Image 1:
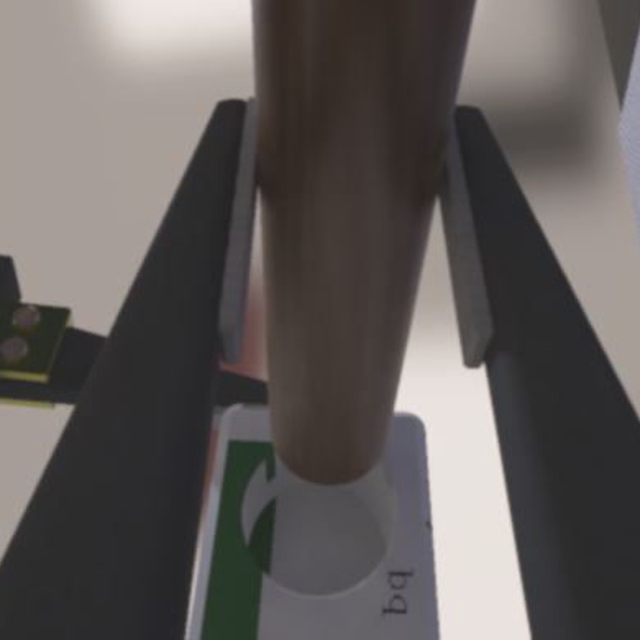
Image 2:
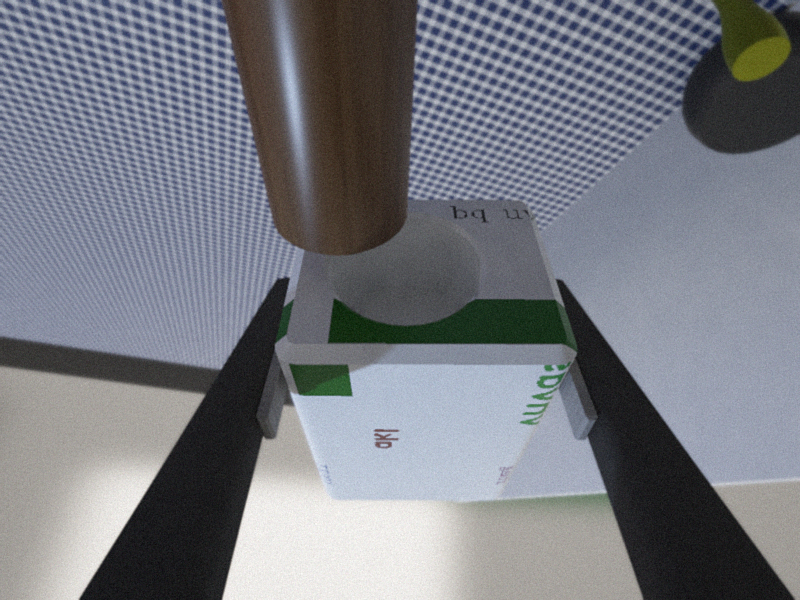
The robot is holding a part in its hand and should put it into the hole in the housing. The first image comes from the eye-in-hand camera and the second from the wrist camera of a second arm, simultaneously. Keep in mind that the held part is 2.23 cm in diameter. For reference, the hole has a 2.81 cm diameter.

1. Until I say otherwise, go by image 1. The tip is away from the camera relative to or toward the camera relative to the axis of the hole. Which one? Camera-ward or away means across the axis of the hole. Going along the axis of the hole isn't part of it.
Away
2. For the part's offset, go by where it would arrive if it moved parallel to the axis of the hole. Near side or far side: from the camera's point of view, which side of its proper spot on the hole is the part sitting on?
Far side
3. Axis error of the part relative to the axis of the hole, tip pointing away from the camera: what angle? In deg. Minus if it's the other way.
1
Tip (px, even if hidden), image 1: (329,429)
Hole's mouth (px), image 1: (318,508)
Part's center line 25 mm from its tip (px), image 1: (334,358)
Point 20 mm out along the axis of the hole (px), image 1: (320,458)
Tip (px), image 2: (341,219)
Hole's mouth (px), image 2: (405,261)
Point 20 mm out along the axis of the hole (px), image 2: (407,164)
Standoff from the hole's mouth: 8.6 mm
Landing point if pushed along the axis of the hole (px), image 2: (346,256)
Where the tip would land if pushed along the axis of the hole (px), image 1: (328,450)
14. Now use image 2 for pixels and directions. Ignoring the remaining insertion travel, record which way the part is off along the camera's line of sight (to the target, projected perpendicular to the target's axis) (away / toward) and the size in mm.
Away, 2.2 mm
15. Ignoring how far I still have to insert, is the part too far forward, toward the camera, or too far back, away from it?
It's too far back.
